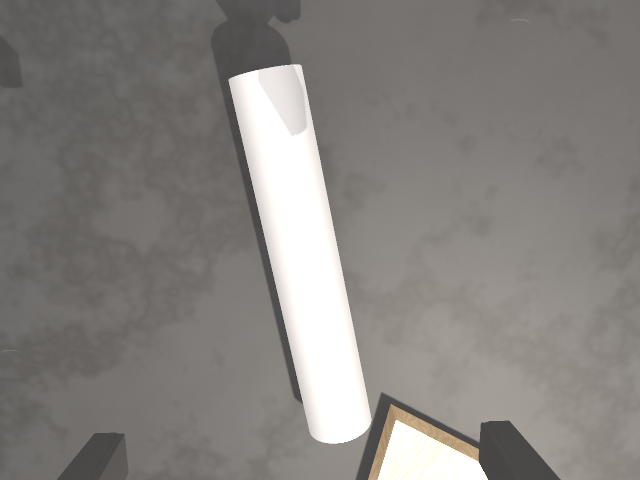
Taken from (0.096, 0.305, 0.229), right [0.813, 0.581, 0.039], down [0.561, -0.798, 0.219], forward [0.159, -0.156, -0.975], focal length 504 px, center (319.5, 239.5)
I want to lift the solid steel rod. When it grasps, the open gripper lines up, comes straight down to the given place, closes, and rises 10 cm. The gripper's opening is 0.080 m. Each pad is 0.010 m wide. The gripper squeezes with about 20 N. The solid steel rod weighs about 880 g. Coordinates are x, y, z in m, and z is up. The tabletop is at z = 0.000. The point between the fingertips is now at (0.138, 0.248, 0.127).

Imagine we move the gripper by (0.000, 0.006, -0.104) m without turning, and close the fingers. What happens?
It slips out of the fingers as they lift.
